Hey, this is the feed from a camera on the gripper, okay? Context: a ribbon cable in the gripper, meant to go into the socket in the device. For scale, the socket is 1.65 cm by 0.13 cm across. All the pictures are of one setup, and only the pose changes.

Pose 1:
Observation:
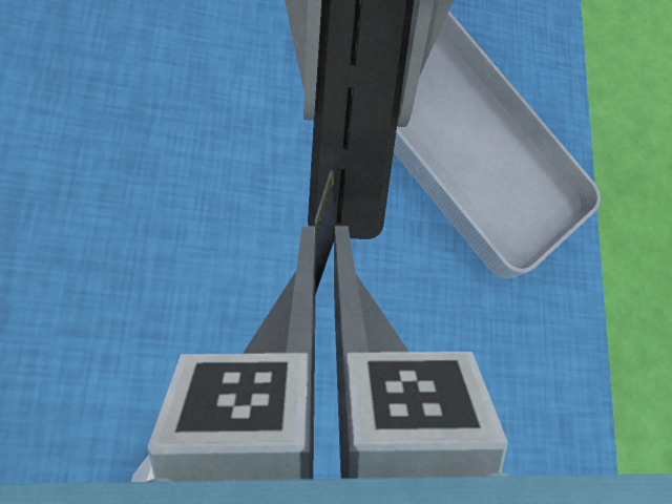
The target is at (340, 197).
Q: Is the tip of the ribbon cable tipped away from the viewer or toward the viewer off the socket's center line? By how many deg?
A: Toward, 2 degrees

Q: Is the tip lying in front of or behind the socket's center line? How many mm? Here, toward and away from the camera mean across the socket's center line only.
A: In front, 1.4 mm

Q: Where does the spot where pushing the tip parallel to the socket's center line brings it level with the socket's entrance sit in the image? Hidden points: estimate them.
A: (323, 193)

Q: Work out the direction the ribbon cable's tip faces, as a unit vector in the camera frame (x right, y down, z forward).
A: [-0.02, -0.51, 0.86]

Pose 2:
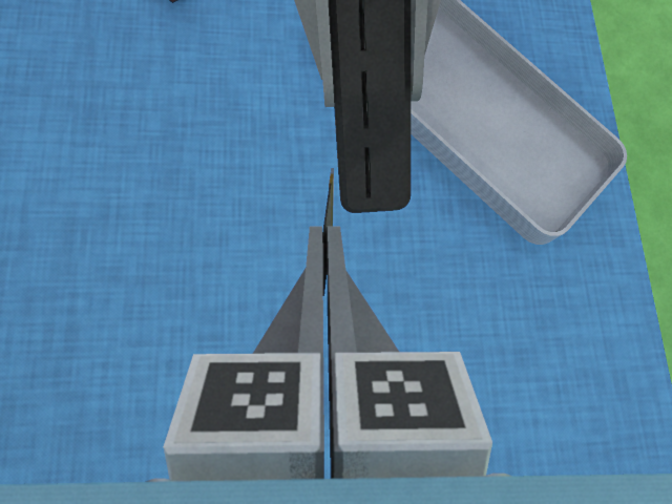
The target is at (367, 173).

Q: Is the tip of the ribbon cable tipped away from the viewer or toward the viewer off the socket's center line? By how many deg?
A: Toward, 3 degrees

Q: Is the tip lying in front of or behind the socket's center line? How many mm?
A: In front, 1.8 mm

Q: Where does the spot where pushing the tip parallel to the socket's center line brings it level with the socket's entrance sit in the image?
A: (331, 173)

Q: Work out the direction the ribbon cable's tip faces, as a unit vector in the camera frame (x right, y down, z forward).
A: [0.05, -0.52, 0.85]

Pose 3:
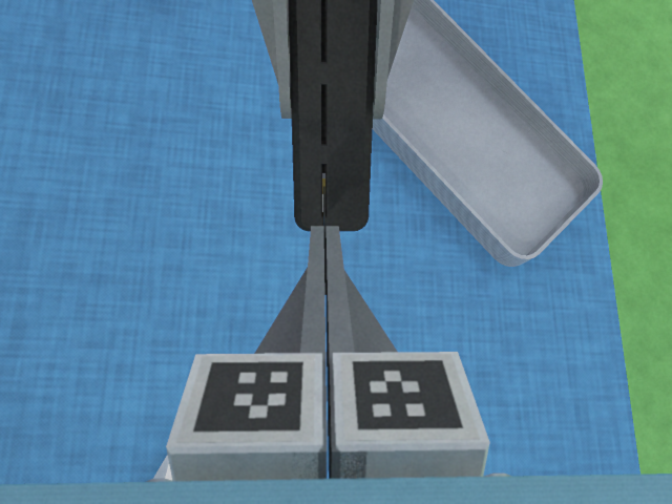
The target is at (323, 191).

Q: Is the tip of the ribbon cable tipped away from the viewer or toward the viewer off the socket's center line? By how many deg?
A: 0 degrees

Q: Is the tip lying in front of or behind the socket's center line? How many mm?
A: 0.0 mm

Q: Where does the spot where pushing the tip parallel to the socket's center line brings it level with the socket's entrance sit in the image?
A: (323, 191)

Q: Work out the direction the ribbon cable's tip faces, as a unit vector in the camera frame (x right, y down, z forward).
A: [-0.03, -0.47, 0.88]

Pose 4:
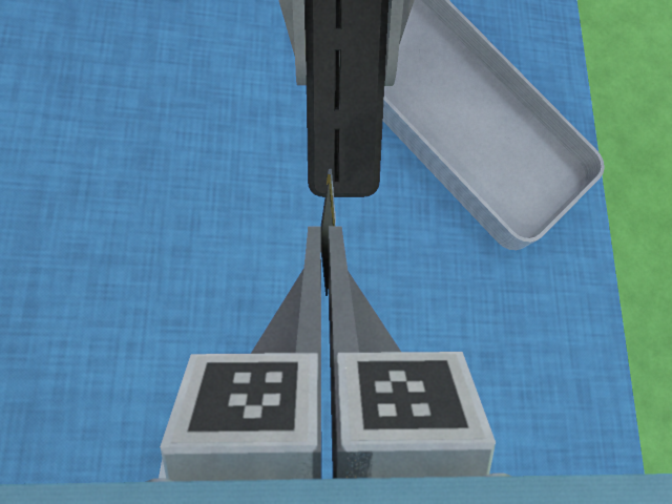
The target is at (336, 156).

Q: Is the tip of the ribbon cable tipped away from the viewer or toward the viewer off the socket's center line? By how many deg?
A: Toward, 3 degrees

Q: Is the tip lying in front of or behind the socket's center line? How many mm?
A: Behind, 5.7 mm

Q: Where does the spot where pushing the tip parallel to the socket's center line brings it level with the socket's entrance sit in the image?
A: (331, 174)

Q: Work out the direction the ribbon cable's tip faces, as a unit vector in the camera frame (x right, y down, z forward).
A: [0.04, -0.51, 0.86]

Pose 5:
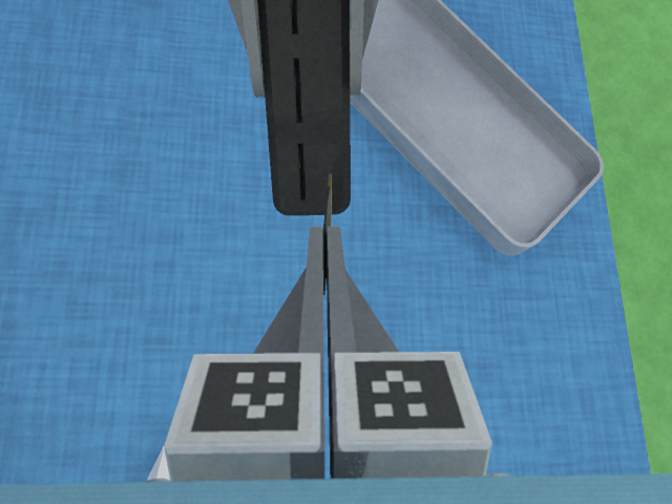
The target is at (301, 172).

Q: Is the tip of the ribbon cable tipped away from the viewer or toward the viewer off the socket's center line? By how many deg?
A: 0 degrees

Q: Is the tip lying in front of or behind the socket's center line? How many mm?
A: Behind, 7.1 mm

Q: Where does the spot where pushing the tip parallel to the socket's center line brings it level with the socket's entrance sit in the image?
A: (330, 196)

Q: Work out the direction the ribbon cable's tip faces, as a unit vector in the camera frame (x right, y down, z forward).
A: [0.03, -0.46, 0.89]

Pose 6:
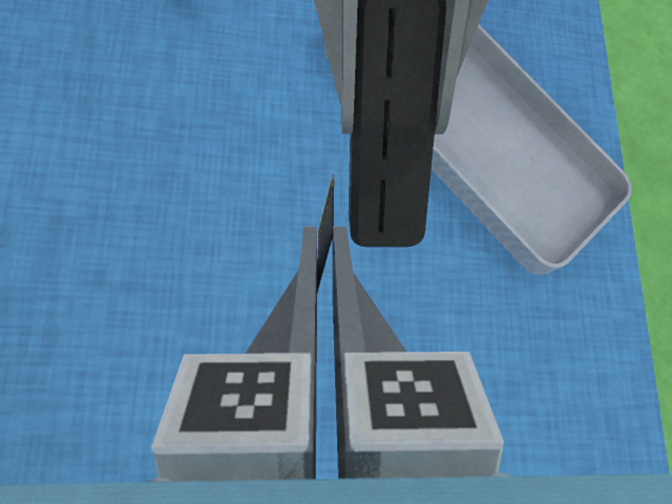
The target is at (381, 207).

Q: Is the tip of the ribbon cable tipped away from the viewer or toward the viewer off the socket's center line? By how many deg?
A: 0 degrees

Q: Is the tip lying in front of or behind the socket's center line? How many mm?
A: In front, 5.4 mm

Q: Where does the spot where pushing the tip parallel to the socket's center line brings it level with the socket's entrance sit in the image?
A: (326, 196)

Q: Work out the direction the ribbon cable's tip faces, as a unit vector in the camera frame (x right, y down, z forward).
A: [0.00, -0.47, 0.88]

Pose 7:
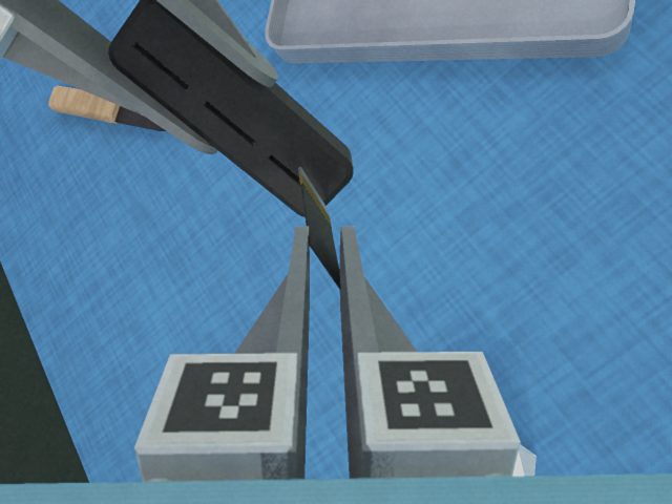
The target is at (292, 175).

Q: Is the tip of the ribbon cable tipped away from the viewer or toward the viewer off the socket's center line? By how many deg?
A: Toward, 7 degrees

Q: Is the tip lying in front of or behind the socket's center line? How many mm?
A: Behind, 1.4 mm

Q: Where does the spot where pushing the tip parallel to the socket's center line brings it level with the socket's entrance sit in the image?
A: (313, 182)

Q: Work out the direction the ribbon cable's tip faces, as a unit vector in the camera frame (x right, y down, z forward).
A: [-0.11, -0.57, 0.81]

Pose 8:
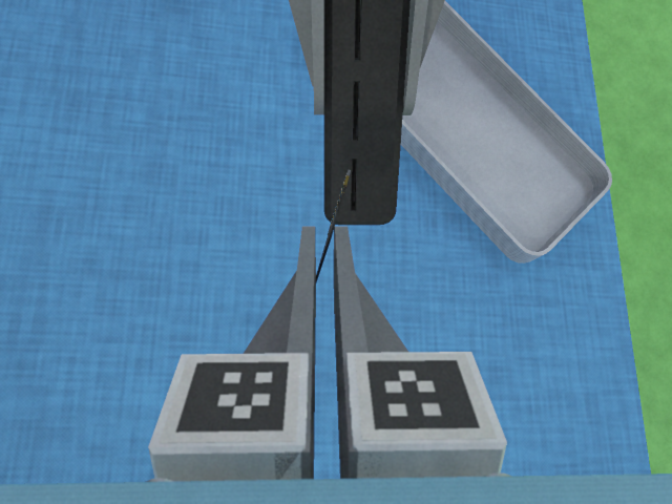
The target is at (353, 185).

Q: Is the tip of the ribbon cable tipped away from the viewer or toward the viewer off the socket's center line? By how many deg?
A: Toward, 2 degrees

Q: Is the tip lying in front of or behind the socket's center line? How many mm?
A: In front, 2.5 mm

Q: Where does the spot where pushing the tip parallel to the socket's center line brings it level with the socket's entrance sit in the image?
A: (339, 179)

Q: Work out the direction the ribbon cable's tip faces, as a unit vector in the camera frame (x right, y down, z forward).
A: [0.13, -0.52, 0.85]
